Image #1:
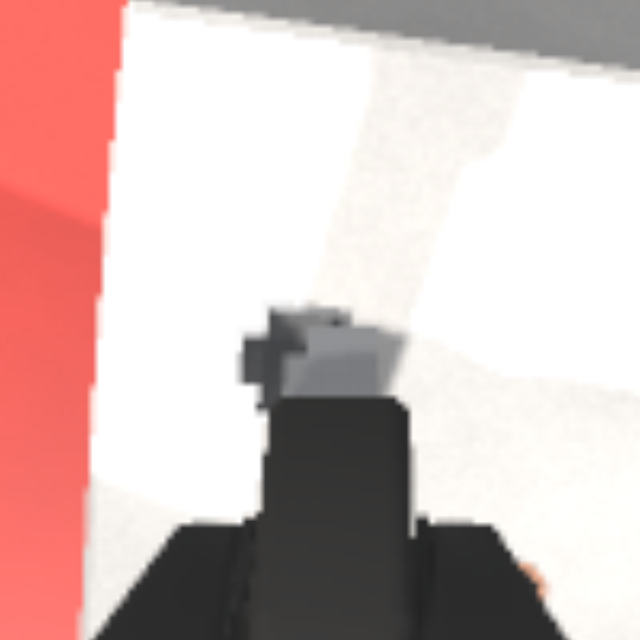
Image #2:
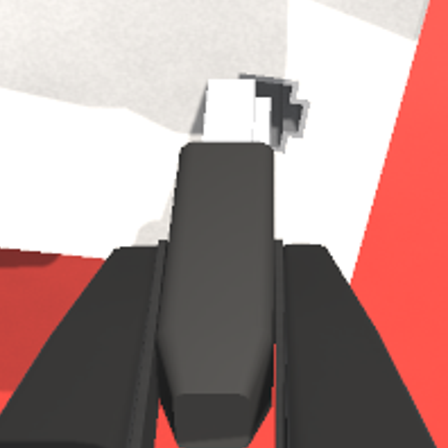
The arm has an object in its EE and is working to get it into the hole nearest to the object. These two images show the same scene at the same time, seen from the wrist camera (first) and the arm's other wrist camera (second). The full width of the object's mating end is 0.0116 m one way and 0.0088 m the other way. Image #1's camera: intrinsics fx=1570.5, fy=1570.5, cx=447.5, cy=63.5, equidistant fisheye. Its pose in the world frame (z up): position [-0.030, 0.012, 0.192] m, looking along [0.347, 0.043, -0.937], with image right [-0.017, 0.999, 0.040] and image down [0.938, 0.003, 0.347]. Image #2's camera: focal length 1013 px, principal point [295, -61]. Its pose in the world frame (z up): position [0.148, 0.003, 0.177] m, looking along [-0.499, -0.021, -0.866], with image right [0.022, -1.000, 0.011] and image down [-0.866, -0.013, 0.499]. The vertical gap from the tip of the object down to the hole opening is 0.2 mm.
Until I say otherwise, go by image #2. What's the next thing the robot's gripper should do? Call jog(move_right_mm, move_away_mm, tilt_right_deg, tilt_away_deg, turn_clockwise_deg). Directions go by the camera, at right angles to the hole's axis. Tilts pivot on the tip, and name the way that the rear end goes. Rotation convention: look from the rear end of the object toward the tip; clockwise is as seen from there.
jog(4.4, 0.9, 0, 0, 9)
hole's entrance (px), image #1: [298, 365]
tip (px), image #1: [343, 375]
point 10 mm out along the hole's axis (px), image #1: [294, 421]
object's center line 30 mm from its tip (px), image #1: [337, 566]
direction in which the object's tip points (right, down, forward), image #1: [-0.04, -0.35, 0.94]
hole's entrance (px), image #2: [262, 114]
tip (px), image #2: [232, 109]
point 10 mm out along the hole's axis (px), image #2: [261, 160]
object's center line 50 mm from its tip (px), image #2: [212, 418]
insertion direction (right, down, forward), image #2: [-0.01, -0.50, 0.87]
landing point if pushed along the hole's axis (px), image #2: [232, 108]
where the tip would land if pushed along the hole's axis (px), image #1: [343, 374]

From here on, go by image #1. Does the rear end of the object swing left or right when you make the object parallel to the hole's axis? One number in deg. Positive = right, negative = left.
0.0
